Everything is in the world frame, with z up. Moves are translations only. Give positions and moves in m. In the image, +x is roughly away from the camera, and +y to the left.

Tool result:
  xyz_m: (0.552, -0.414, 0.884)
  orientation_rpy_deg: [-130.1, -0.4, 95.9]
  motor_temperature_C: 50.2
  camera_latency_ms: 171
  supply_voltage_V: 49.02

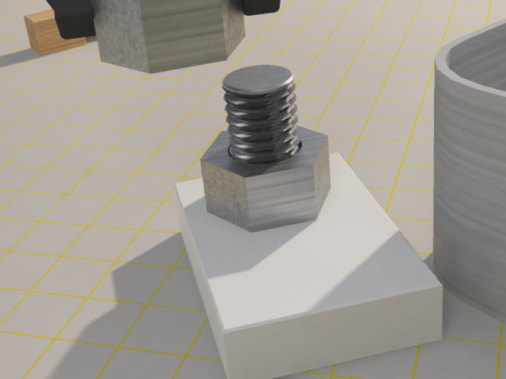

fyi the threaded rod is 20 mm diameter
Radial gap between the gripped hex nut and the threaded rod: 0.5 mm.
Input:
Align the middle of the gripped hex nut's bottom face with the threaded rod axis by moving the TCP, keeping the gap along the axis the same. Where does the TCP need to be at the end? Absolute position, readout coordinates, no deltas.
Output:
(0.563, -0.434, 0.884)

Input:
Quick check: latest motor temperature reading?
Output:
50.2 C

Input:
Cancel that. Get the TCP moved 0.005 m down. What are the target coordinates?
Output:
(0.552, -0.414, 0.879)
